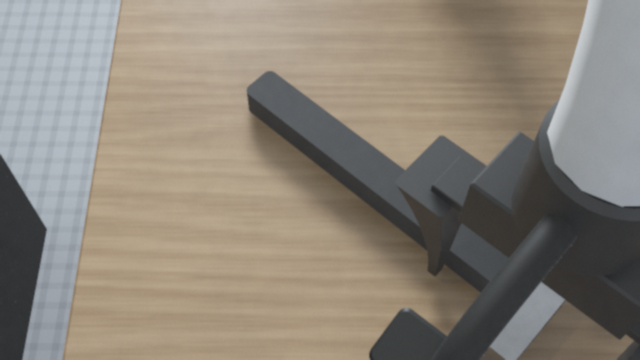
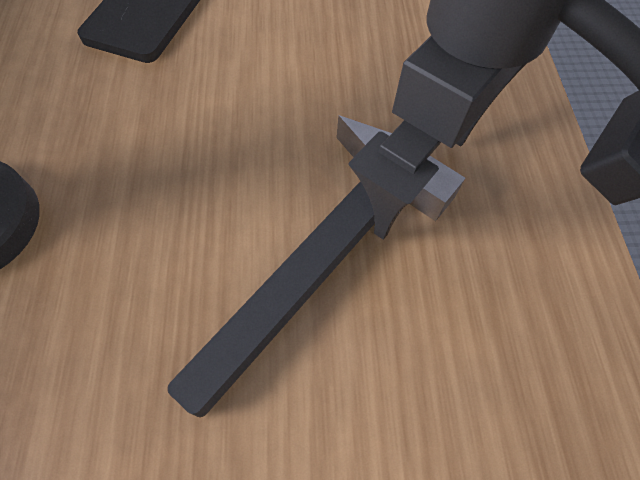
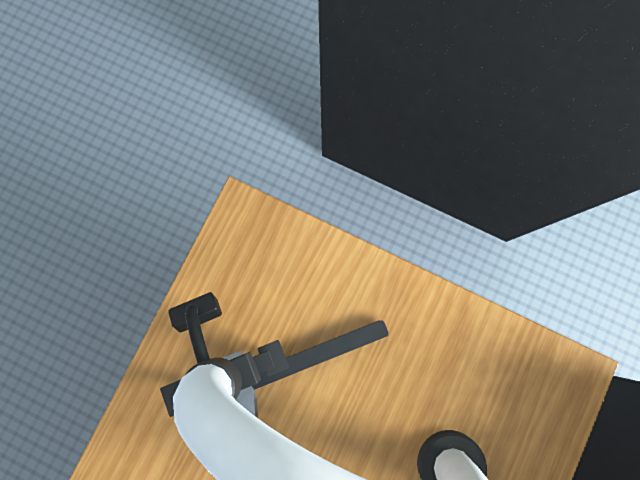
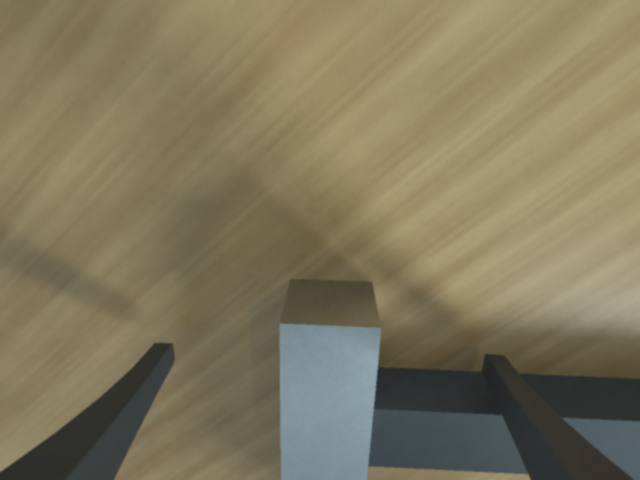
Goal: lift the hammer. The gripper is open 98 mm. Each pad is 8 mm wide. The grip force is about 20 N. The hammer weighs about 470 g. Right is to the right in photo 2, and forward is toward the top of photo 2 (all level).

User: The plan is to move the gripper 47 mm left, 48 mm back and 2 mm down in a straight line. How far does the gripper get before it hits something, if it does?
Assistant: About 37 mm
